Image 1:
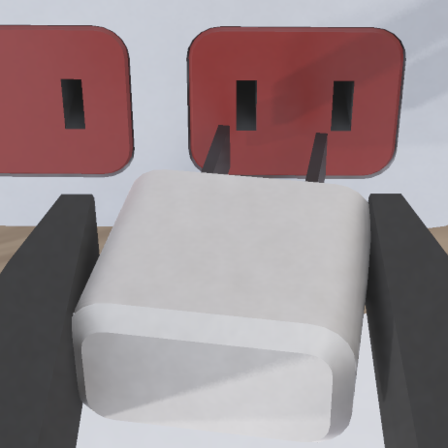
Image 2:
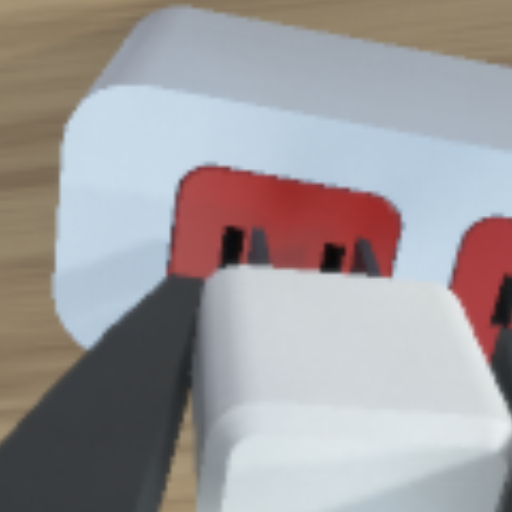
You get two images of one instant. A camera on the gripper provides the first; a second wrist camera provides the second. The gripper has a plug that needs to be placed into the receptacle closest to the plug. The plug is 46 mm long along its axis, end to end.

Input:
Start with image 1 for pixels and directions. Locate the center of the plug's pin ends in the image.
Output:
[272, 148]
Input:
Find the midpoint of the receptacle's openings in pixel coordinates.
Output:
[294, 106]
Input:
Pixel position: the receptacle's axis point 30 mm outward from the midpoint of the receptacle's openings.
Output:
[304, 236]
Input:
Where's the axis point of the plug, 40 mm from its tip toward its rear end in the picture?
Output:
[217, 345]
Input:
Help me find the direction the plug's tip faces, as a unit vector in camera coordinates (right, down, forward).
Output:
[0.17, -0.56, 0.81]
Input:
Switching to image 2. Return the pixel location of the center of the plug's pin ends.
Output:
[306, 254]
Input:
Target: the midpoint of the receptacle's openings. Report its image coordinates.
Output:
[280, 262]
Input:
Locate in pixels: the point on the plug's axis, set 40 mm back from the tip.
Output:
[354, 451]
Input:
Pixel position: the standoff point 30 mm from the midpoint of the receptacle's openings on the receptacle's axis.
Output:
[260, 387]
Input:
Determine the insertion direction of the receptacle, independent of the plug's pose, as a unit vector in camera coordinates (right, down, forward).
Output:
[0.03, -0.49, 0.87]
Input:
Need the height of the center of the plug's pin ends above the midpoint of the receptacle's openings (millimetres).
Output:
4.6 mm
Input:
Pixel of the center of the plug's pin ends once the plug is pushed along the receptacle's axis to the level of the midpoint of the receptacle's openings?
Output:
[308, 239]
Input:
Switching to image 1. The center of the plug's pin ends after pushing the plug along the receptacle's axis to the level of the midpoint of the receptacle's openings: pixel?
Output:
[271, 131]
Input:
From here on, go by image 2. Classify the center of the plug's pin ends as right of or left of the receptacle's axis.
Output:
Right
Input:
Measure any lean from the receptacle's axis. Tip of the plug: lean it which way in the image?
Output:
Right
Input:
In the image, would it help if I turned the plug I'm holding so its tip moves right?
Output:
Yes
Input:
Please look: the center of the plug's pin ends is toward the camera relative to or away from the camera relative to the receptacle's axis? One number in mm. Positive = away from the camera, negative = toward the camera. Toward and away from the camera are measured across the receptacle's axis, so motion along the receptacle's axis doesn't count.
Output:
-3.8
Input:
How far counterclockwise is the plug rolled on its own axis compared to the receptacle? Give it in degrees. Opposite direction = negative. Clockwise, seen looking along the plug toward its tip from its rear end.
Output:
1
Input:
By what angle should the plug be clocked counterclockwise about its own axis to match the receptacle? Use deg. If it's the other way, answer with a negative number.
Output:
-1
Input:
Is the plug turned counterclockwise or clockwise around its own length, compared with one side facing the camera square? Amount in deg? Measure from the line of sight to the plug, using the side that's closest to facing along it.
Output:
Clockwise, 21°
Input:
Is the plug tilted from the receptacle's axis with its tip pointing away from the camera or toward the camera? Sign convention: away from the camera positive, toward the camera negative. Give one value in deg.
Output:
0
